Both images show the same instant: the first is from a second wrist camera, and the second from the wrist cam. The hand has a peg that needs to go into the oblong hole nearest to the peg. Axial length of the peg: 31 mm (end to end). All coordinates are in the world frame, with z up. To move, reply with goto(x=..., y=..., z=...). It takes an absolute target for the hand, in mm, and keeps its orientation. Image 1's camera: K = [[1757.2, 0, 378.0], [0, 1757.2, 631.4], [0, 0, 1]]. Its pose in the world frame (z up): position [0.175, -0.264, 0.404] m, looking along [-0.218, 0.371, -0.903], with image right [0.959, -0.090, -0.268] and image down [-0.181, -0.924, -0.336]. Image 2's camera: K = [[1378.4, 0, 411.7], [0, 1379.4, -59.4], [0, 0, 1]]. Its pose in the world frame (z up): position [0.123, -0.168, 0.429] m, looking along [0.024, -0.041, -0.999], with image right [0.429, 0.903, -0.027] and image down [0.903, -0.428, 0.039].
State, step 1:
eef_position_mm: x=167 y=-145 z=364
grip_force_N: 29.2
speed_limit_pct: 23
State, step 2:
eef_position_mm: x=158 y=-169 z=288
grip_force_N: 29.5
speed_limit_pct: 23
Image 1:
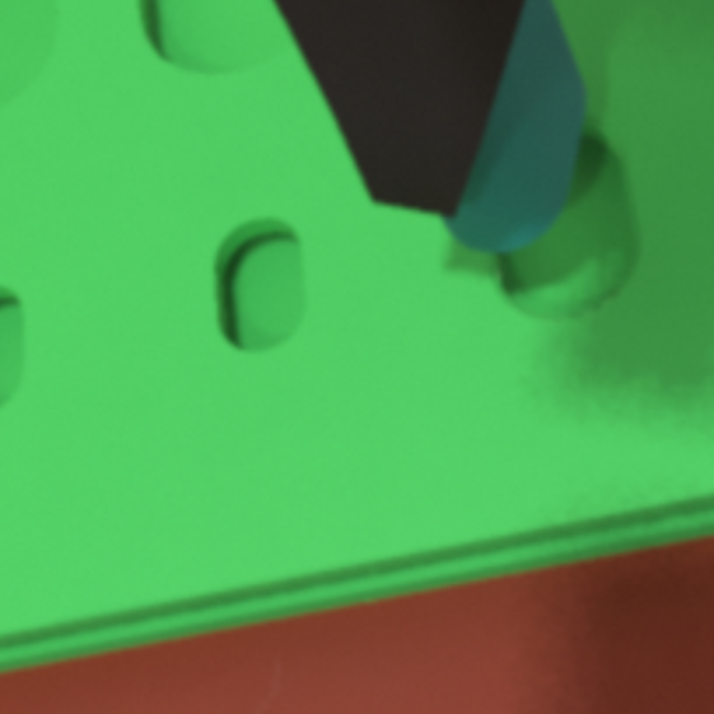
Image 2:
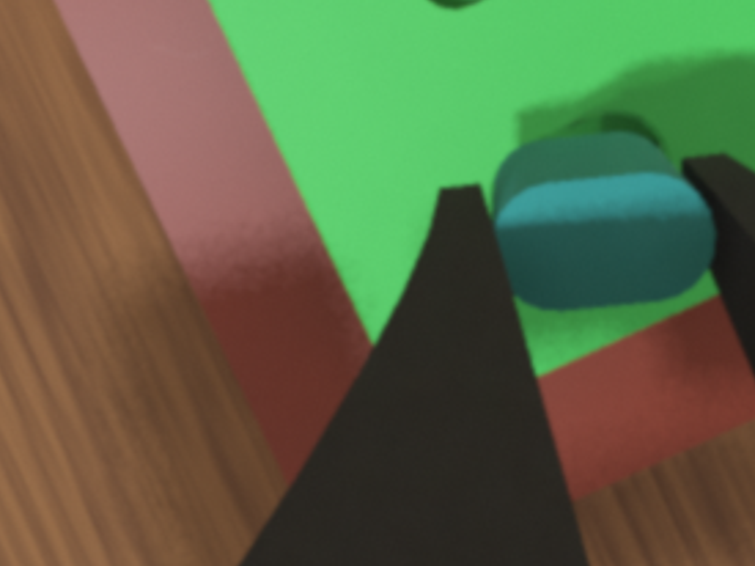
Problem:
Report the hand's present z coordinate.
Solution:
288 mm
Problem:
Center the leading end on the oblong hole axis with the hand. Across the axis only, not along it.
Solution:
goto(x=160, y=-169, z=288)
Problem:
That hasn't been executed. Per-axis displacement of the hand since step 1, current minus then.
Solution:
x=-9 y=-24 z=-76
